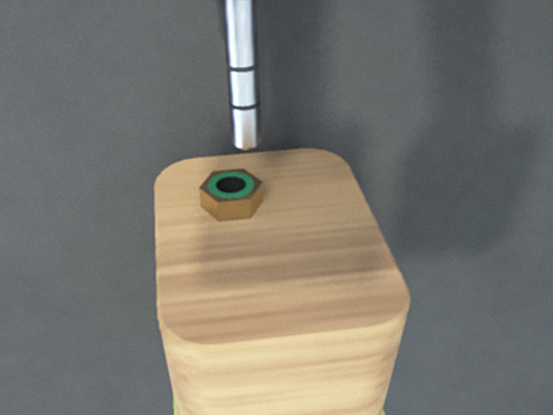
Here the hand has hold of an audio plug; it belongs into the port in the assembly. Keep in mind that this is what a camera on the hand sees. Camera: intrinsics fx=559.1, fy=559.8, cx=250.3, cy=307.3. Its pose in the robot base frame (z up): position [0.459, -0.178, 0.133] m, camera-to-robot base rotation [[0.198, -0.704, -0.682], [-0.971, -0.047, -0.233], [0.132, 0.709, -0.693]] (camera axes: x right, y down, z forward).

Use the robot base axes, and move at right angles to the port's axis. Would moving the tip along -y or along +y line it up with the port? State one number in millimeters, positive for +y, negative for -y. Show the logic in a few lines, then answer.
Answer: Move right ≈ -3.8 mm, along [0.22, -0.97, 0.10]
Move to the far side ≈ -4.0 mm, along [0.02, -0.09, -1.00]
y: -3.8 × -0.97 + -4.0 × -0.09 = 4.0 mm
So: 4.0
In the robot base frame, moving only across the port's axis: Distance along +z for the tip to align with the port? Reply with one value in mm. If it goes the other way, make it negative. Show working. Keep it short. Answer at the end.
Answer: Move right ≈ -3.8 mm, along [0.22, -0.97, 0.10]
Move to the far side ≈ -4.0 mm, along [0.02, -0.09, -1.00]
z: -3.8 × 0.1 + -4.0 × -1.0 = 3.6 mm
So: 3.6
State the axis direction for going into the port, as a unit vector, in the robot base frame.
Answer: [-0.98, -0.22, 0.00]
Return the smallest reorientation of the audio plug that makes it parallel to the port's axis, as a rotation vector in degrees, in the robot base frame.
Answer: [1, -2, -1]
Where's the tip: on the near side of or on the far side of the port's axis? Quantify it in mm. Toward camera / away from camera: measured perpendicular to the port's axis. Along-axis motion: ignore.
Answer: 4.0 mm to the far side
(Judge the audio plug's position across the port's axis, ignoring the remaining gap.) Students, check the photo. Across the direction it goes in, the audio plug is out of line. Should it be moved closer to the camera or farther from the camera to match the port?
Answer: Closer
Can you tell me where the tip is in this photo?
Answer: (246, 144)
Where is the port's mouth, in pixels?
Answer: (230, 184)
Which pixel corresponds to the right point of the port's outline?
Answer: (246, 184)
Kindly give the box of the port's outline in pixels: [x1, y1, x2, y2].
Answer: [215, 176, 246, 193]
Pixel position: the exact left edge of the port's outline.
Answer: (215, 185)
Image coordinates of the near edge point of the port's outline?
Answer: (231, 193)
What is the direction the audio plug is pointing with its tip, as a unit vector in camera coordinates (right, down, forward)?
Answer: [0.05, 0.72, 0.69]
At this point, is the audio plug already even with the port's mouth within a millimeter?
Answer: no
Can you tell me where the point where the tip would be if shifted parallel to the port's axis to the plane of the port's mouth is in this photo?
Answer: (247, 174)
